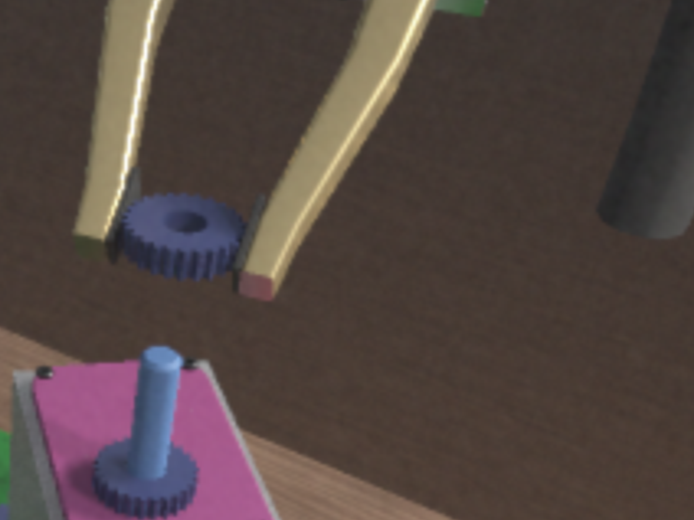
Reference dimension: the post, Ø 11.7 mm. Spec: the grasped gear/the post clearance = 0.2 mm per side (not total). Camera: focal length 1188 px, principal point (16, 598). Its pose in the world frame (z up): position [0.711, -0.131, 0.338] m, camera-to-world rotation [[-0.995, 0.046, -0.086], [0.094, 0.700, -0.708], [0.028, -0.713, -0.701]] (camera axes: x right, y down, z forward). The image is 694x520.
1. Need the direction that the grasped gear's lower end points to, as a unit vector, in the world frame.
[0.01, -0.01, -1.00]
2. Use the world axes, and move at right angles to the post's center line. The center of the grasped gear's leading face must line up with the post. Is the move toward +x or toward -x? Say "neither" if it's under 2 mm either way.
neither
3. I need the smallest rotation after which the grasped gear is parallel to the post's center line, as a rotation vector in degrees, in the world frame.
[0, 1, 0]
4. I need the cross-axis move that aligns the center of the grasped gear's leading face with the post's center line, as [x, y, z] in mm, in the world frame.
[1.3, -0.4, 0.0]
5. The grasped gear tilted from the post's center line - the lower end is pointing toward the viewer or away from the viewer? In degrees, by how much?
Away, 0.2°
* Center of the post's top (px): (161, 355)
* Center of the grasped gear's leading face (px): (180, 249)
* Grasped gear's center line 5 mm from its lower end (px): (183, 231)
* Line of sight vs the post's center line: 57.5°
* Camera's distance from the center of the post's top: 33.8 cm
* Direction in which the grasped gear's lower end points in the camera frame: [-0.04, 0.71, 0.70]
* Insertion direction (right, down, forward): [-0.03, 0.71, 0.70]
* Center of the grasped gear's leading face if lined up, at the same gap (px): (175, 248)
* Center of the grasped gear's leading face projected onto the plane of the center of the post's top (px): (166, 356)
